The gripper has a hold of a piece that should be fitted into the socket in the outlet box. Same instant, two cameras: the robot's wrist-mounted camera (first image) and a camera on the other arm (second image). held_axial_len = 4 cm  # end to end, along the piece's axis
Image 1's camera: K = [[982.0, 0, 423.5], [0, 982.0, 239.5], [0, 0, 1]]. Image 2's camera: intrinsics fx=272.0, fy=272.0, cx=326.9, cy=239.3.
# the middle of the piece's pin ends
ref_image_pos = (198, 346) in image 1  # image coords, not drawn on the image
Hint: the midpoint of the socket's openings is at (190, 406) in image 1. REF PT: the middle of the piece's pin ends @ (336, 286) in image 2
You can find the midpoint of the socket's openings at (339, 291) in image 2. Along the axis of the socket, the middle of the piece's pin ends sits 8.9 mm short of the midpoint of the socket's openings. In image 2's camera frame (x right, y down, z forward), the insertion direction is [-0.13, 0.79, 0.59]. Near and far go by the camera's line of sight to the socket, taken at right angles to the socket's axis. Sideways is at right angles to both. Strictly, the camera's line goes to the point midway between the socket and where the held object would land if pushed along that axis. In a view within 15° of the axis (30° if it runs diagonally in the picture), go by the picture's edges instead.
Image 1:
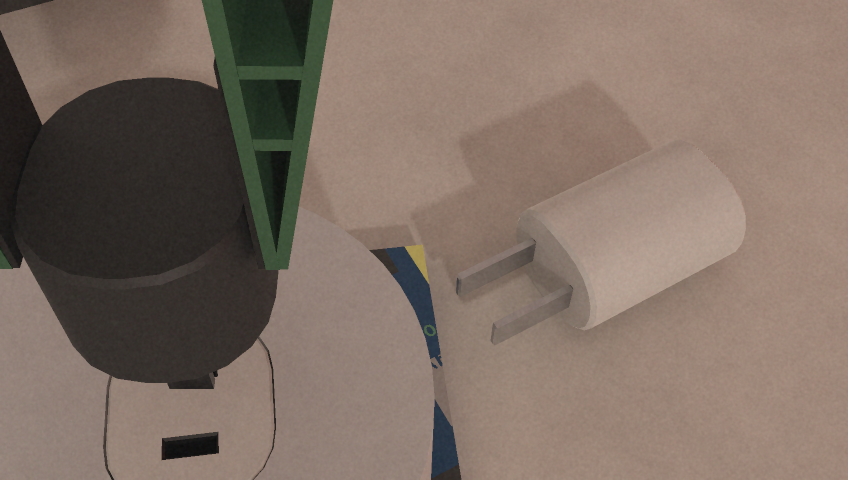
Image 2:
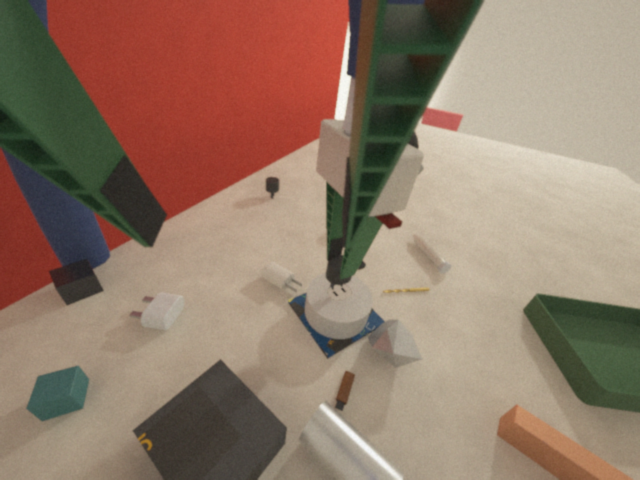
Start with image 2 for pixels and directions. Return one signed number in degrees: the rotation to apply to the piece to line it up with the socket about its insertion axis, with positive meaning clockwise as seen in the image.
-8
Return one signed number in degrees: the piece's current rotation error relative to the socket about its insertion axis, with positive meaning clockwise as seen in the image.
8
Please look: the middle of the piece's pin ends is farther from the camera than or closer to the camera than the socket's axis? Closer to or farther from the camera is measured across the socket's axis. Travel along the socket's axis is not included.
Closer
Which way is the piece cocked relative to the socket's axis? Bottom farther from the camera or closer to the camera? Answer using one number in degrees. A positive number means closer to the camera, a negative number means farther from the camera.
0
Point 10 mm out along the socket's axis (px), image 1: (177, 375)
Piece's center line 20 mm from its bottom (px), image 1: (172, 270)
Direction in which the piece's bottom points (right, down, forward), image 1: [-0.01, 0.59, 0.81]
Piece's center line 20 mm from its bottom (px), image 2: (338, 275)
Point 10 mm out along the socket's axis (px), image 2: (340, 286)
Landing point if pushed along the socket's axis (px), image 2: (335, 291)
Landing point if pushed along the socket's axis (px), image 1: (208, 375)
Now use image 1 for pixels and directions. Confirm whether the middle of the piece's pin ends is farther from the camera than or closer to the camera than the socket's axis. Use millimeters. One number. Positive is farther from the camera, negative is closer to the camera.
3.9
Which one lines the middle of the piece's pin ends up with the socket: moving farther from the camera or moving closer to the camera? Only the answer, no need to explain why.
Closer
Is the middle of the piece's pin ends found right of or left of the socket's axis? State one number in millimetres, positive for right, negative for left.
4.2
